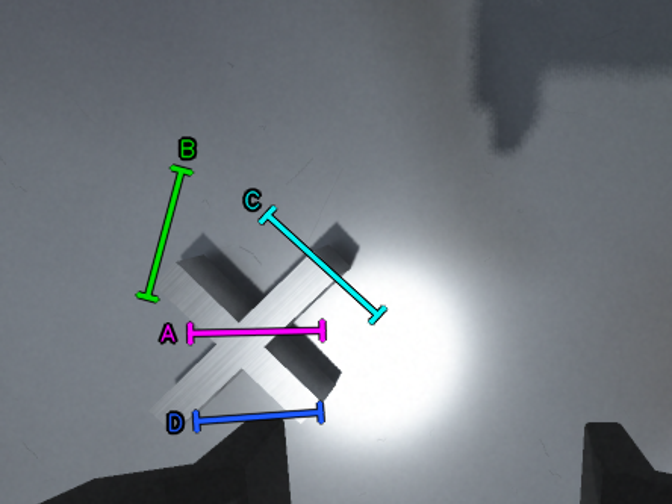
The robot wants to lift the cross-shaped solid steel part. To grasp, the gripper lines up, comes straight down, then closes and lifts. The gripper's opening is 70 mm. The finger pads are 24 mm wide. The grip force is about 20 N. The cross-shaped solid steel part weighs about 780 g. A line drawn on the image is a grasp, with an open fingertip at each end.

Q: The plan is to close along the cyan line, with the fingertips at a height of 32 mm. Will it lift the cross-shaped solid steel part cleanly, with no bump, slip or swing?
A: No.
